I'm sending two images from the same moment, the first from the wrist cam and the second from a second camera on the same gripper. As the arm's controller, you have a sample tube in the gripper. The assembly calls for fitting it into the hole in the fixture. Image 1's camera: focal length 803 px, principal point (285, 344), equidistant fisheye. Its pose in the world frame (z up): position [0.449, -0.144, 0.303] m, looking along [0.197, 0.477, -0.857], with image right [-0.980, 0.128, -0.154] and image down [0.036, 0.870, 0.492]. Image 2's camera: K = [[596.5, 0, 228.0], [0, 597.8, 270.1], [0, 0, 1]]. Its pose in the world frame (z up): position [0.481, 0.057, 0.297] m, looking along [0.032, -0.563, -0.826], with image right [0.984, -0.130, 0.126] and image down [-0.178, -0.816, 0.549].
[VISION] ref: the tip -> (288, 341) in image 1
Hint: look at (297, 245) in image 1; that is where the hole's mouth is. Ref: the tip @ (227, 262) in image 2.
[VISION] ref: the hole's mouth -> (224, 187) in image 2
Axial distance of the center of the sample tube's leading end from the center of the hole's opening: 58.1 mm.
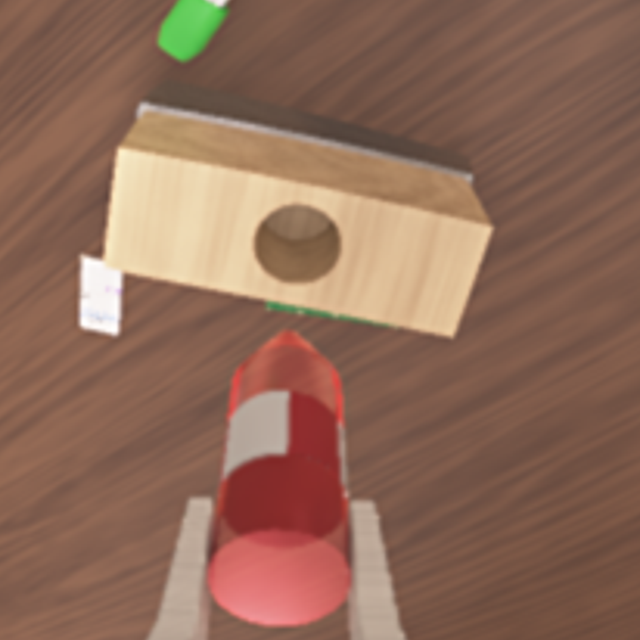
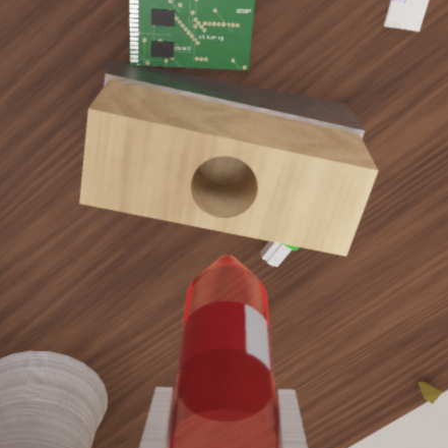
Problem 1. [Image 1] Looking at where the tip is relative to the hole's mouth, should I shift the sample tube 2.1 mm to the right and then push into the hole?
Yes. It's already straight, so go ahead.

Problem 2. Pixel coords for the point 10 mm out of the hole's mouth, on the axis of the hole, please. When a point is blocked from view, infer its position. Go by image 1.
(297, 259)

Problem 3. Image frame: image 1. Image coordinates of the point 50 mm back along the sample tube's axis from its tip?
(283, 474)

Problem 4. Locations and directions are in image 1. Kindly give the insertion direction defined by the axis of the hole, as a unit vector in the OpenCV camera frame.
[0.02, -0.52, 0.85]

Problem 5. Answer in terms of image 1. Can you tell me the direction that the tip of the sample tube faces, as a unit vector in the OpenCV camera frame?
[0.02, -0.52, 0.85]

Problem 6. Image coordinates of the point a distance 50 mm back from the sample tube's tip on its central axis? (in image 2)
(225, 363)

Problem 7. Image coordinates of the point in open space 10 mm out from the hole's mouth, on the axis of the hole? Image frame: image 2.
(223, 198)

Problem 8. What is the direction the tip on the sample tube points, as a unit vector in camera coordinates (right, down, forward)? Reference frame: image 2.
[0.01, -0.53, 0.85]

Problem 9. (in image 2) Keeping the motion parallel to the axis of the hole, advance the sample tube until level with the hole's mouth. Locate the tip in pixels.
(229, 189)

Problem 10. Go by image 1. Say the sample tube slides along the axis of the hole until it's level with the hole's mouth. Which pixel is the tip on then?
(290, 243)
